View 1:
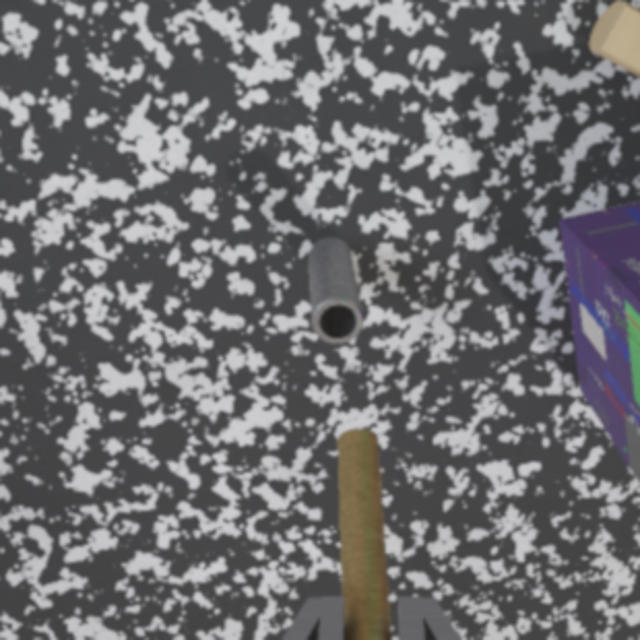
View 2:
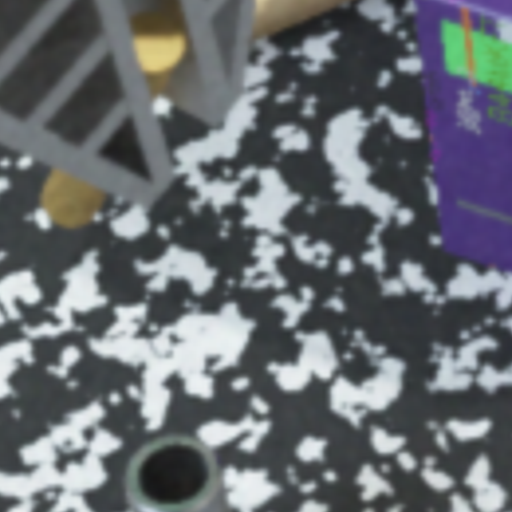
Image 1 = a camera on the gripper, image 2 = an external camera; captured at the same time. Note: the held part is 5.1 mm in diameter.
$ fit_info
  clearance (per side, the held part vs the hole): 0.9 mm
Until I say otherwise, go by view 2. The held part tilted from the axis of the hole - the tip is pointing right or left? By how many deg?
left, 14°

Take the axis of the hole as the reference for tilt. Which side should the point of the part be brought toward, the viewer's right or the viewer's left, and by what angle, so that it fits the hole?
The viewer's right, 14°

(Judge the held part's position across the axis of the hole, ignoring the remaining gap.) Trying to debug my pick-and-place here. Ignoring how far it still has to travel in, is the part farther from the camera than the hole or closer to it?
Farther

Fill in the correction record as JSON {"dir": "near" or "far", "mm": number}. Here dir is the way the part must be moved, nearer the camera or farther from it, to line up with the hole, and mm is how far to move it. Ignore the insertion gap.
{"dir": "near", "mm": 4.0}

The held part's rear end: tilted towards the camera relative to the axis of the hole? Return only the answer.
yes

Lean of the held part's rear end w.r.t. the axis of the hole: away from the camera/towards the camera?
towards

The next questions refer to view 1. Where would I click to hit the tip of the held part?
(358, 438)

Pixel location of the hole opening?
(338, 321)

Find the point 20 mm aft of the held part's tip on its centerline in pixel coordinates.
(366, 617)

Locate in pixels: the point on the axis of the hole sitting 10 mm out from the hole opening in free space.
(341, 351)

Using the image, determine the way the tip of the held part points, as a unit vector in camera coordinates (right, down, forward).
[-0.06, -0.63, 0.77]

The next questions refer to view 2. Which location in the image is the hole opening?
(173, 474)

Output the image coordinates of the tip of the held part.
(70, 200)

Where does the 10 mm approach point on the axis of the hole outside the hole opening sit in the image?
(160, 416)

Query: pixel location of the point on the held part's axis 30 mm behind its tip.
(133, 76)

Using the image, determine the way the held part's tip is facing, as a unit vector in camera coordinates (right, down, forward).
[-0.36, 0.40, 0.84]

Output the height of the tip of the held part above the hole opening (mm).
40.1 mm

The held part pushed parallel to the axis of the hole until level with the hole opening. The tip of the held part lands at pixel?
(130, 448)

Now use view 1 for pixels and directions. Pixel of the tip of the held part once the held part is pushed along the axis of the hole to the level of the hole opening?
(338, 294)

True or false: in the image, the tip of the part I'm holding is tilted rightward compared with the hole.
True

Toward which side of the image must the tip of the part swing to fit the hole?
Left
